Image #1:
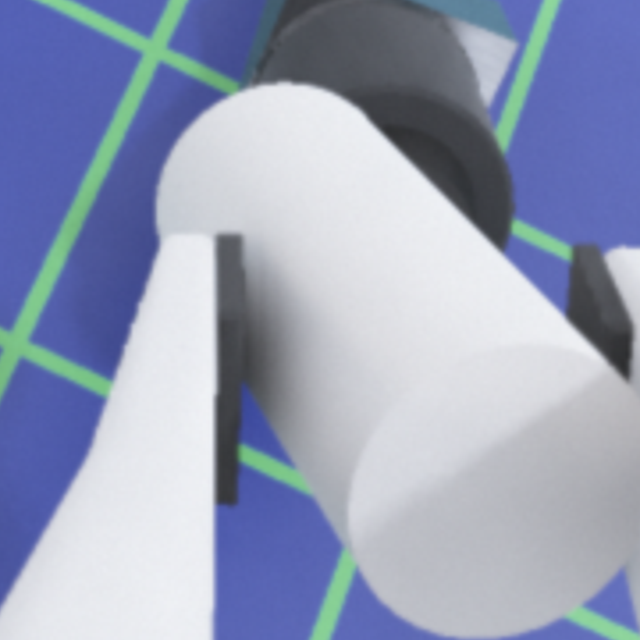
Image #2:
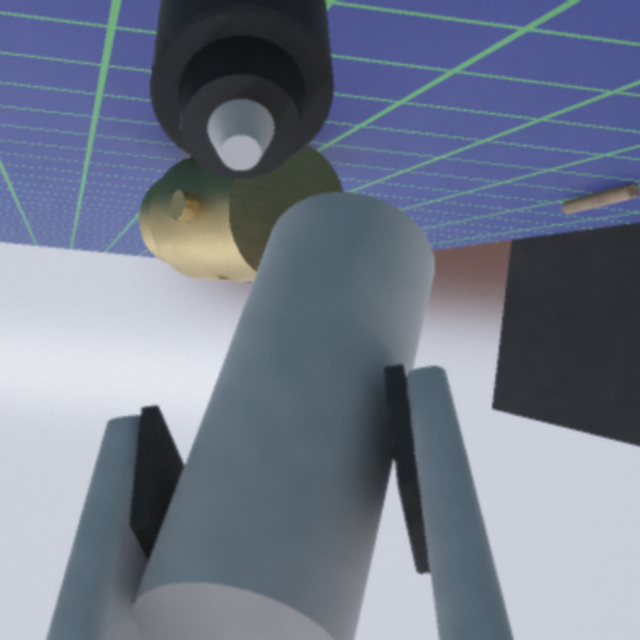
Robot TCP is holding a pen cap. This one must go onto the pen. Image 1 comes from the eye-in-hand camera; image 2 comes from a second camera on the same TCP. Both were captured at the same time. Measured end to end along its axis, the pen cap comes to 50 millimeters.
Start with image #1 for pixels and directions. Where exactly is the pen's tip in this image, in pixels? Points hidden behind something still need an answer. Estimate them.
(395, 260)
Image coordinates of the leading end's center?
(274, 199)
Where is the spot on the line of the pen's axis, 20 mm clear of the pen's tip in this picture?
(414, 352)
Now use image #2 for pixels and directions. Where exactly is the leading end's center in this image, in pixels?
(350, 258)
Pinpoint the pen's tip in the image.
(240, 153)
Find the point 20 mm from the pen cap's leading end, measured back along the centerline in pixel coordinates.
(313, 386)
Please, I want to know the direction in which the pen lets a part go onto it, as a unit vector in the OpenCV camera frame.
[0.03, -0.73, 0.68]
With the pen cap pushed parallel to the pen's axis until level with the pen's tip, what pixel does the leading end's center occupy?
(345, 196)
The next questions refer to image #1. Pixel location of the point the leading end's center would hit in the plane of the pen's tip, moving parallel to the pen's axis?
(271, 153)
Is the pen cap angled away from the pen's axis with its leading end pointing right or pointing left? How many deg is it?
14° left
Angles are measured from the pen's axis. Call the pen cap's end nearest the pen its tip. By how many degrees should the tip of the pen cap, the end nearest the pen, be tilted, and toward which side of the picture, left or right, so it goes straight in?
14° to the right
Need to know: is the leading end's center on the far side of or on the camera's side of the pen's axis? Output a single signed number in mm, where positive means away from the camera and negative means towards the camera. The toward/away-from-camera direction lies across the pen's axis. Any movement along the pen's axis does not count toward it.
-10.7
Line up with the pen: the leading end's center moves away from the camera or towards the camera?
away
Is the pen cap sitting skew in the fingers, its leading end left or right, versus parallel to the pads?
left
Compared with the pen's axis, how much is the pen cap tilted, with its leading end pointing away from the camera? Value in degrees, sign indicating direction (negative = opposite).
-4
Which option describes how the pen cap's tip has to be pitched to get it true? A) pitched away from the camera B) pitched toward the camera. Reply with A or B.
A
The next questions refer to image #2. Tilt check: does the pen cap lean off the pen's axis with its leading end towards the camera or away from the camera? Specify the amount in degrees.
1° towards
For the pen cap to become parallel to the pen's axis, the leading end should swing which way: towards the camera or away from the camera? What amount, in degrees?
1° away
